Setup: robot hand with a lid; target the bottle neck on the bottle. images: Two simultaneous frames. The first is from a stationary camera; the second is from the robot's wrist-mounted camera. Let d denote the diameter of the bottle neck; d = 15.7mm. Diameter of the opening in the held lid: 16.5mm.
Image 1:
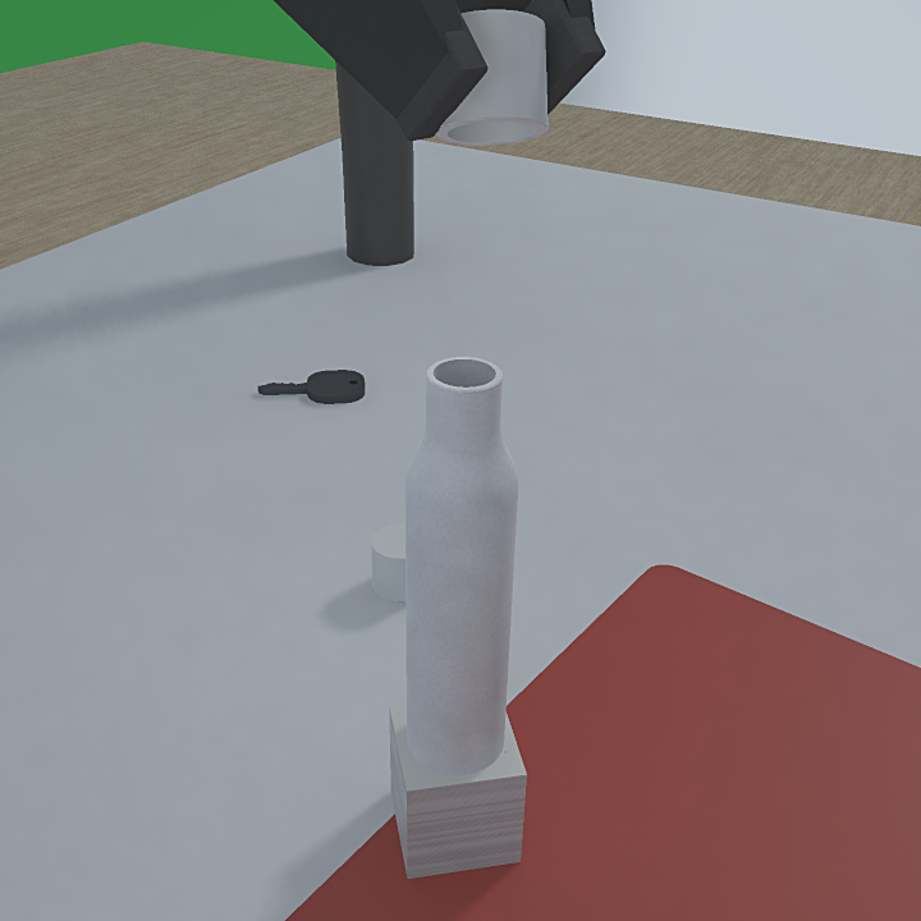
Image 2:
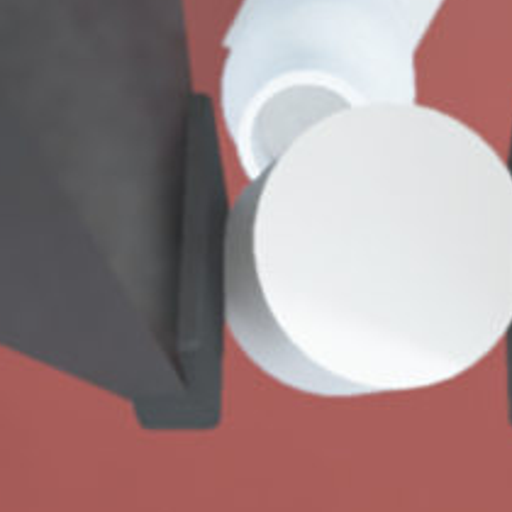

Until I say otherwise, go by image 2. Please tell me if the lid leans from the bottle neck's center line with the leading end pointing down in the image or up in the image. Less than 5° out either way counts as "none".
down

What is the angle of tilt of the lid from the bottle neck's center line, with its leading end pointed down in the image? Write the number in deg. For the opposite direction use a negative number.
23

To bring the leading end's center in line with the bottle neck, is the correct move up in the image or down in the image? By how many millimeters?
up, 0.5 mm

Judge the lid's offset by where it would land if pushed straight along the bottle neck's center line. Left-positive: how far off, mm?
-4.9 mm

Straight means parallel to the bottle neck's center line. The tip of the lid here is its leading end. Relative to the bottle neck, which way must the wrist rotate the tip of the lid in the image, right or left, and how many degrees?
Right, 15 degrees

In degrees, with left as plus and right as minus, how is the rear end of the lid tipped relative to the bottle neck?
-15°
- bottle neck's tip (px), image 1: (464, 372)
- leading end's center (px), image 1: (492, 132)
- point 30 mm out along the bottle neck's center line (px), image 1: (468, 231)
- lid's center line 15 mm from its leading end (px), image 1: (489, 49)
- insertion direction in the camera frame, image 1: [-0.02, 0.85, 0.52]
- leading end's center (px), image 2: (336, 272)
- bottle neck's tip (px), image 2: (307, 141)
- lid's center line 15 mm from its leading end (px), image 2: (382, 250)
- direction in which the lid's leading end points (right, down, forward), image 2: [-0.25, 0.02, 0.97]
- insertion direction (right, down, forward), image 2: [0.02, -0.38, 0.92]
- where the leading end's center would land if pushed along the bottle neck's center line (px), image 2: (350, 145)
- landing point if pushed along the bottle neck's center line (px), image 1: (483, 367)
